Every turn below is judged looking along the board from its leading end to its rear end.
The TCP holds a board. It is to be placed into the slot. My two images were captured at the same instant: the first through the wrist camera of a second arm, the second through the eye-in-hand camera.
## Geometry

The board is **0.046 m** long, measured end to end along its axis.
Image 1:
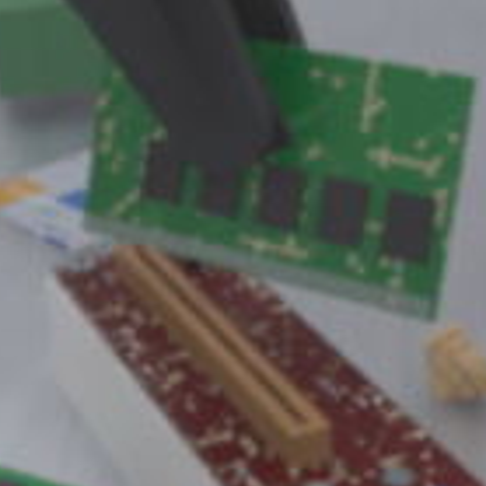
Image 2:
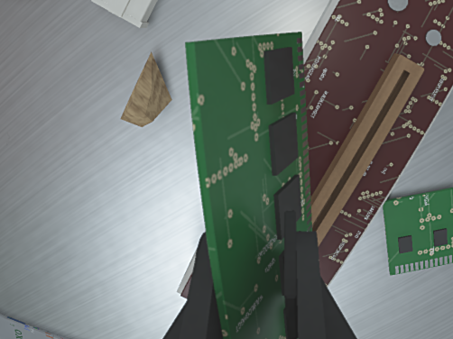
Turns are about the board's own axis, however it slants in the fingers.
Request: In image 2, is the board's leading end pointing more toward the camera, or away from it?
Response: away

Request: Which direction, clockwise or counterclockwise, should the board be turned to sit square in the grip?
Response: counterclockwise
